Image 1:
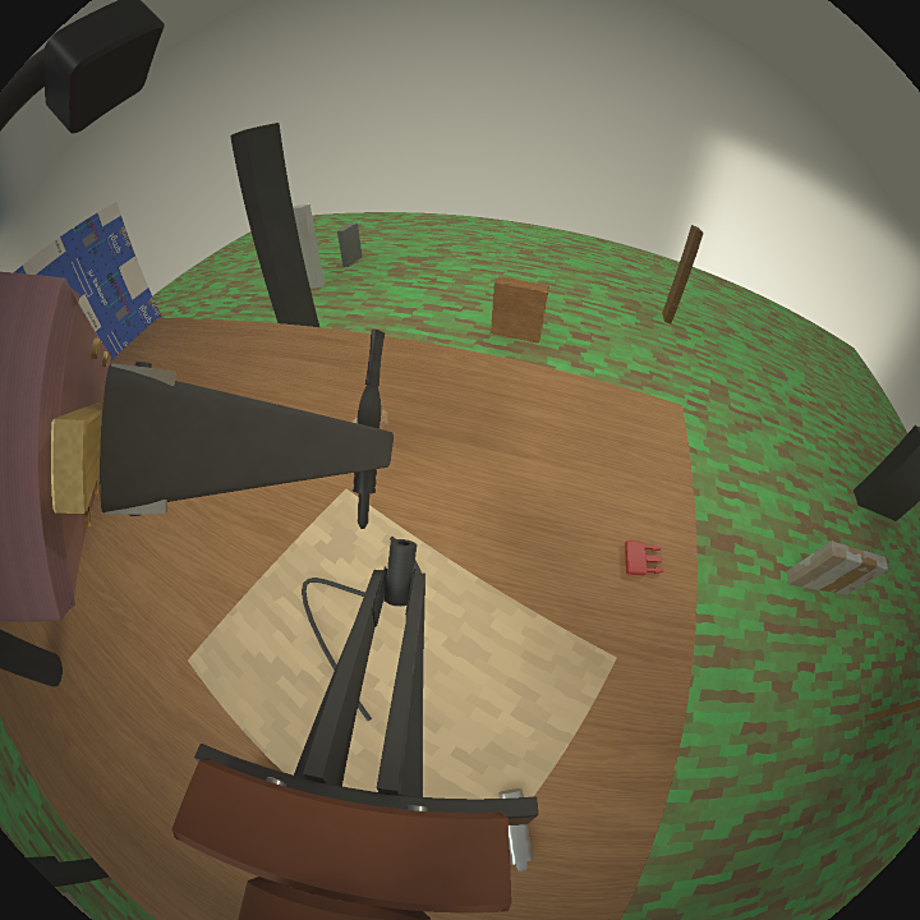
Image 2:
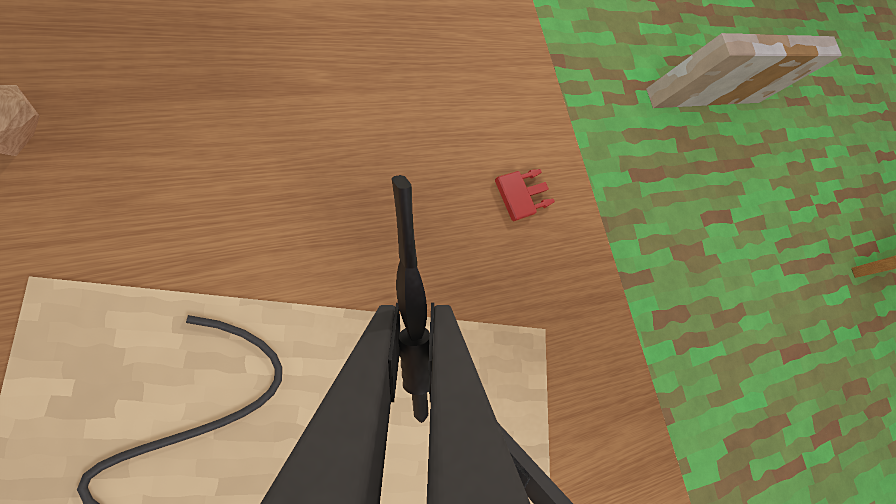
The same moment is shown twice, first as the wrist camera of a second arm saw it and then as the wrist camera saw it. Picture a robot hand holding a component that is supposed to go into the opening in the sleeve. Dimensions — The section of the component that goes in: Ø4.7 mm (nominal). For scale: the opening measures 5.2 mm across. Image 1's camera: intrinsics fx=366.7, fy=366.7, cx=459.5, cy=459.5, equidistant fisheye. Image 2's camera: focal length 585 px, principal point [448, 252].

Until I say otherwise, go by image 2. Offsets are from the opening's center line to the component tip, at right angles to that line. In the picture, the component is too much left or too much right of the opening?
Too much left

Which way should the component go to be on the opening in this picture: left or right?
right

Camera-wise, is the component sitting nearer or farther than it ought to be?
nearer

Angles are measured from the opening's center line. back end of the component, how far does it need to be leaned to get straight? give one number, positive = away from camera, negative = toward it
+3°

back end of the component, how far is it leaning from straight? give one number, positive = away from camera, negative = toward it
-3°

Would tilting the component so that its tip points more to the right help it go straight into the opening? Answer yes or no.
no

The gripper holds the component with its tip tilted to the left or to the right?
The tip is tilted to the right.

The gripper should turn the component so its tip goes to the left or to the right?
So the tip goes to the left.
